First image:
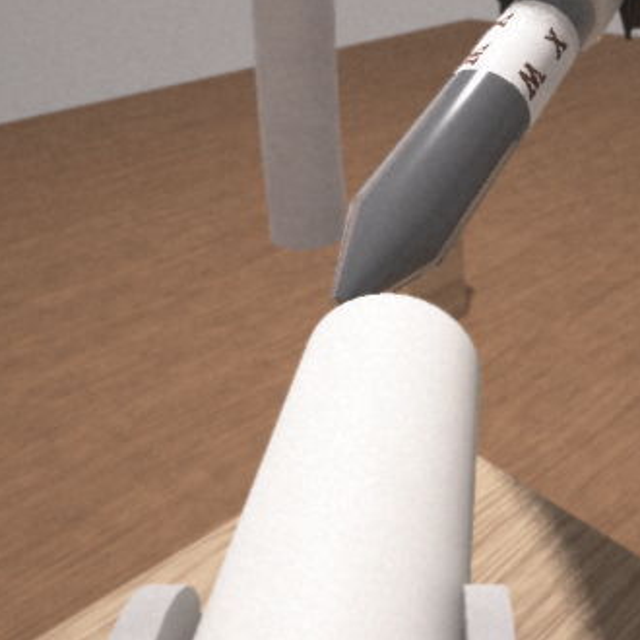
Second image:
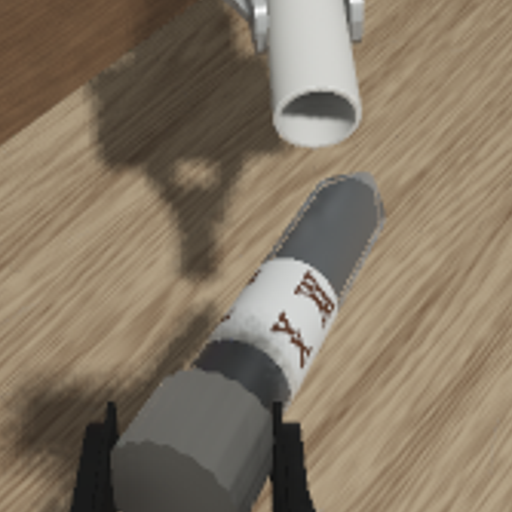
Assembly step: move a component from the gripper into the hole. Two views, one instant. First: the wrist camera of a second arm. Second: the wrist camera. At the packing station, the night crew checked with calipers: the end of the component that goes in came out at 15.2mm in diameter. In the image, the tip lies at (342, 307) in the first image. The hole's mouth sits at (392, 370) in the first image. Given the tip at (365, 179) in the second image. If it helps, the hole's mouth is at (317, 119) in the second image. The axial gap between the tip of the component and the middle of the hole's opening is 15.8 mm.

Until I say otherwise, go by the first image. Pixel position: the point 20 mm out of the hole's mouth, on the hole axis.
(412, 277)

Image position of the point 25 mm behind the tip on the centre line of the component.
(432, 182)

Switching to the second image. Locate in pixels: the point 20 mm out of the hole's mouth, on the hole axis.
(326, 189)

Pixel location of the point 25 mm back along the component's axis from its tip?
(328, 240)

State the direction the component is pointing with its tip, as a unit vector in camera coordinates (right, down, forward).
[0.40, -0.45, 0.80]

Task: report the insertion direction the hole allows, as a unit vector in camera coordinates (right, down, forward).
[-0.01, -0.76, 0.65]

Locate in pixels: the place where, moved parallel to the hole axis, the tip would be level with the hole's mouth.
(356, 124)

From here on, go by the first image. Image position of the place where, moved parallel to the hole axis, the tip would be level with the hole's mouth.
(315, 384)

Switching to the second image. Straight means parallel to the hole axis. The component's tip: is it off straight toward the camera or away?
Away, by 24.7°.

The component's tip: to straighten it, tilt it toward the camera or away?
Toward, by 24.7°.

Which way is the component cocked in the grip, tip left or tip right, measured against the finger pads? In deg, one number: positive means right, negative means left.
+23.9

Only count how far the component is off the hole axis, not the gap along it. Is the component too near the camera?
No

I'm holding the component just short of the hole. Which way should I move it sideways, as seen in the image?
Left.

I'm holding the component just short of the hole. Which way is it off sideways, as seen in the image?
Right.

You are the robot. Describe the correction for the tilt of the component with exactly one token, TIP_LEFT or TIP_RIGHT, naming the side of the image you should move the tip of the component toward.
TIP_LEFT

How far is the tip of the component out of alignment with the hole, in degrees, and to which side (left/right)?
20.3 degrees, right

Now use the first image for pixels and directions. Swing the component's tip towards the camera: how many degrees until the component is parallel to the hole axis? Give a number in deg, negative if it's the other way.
+26.8
